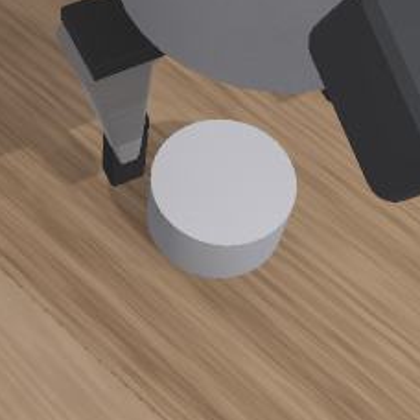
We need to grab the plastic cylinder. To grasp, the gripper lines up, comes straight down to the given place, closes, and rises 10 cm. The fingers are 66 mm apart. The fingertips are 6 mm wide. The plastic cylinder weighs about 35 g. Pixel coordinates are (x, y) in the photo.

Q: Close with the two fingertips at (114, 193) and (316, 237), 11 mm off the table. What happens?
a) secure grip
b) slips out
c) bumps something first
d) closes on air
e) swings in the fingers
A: a
